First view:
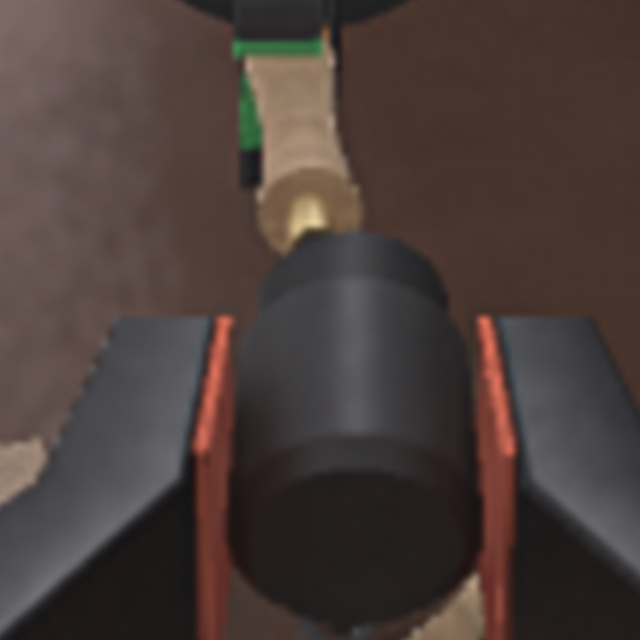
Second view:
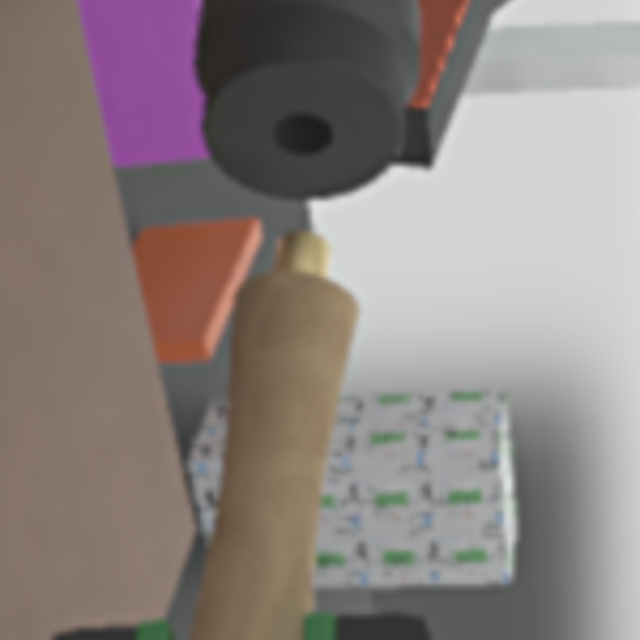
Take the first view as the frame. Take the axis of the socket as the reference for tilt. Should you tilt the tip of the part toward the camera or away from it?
away
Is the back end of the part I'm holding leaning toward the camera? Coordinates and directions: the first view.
No.
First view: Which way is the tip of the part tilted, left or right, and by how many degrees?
Right, 5 degrees
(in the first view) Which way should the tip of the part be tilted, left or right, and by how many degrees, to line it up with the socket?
Left, 5 degrees
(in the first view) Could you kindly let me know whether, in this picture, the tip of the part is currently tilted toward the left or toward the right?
The tip is tilted toward the right.
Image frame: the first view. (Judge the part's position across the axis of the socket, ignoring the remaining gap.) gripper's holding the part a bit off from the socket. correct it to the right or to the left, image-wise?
to the right
